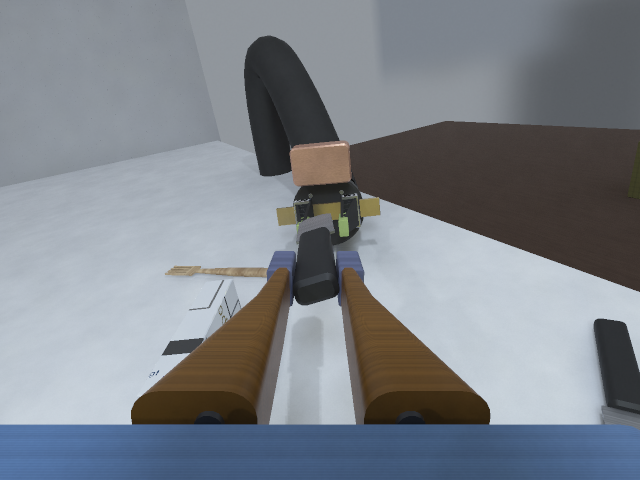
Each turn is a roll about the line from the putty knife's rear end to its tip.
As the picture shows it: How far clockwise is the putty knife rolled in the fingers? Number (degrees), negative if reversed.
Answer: -17

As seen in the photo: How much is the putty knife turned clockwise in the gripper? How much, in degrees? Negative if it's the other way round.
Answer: -17

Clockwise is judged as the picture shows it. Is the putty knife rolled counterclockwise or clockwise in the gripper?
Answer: Counterclockwise

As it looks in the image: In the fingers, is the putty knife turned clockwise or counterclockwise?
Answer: Counterclockwise
